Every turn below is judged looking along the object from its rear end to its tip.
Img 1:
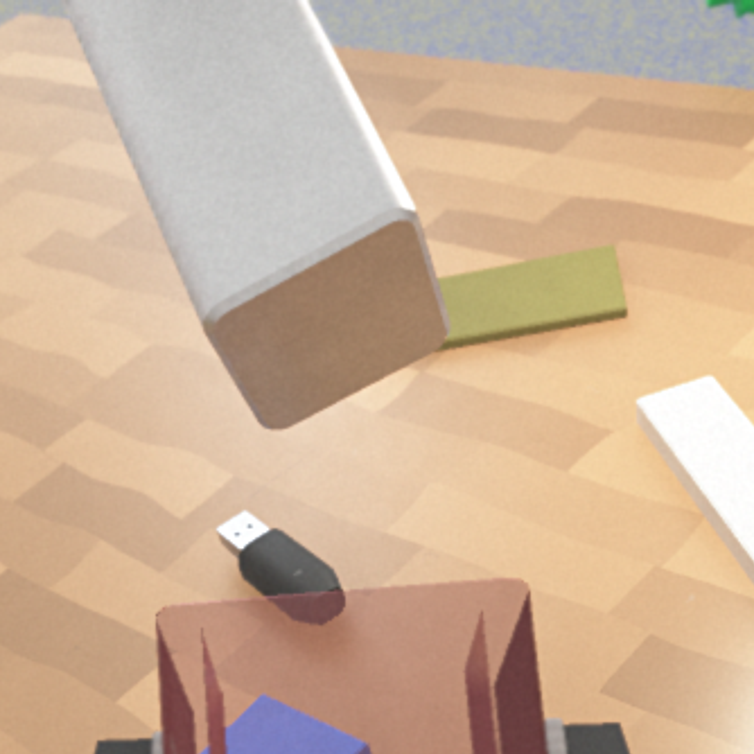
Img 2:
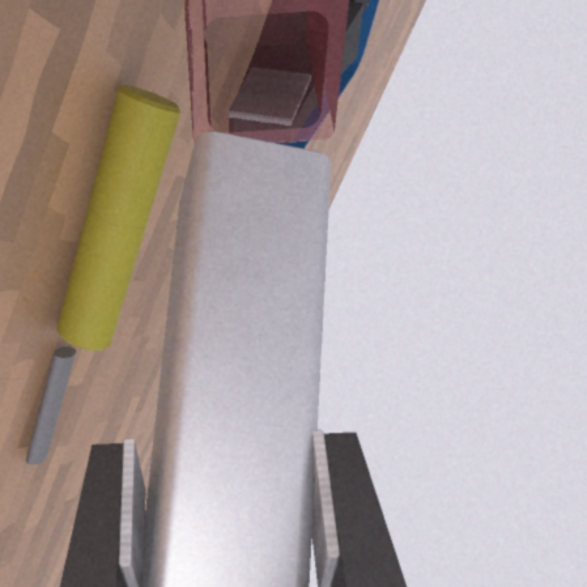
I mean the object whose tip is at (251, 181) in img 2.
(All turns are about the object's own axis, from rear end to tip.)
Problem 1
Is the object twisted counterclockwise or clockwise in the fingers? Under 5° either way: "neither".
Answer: clockwise
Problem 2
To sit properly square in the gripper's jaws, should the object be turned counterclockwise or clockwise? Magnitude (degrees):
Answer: counterclockwise, 12.6°
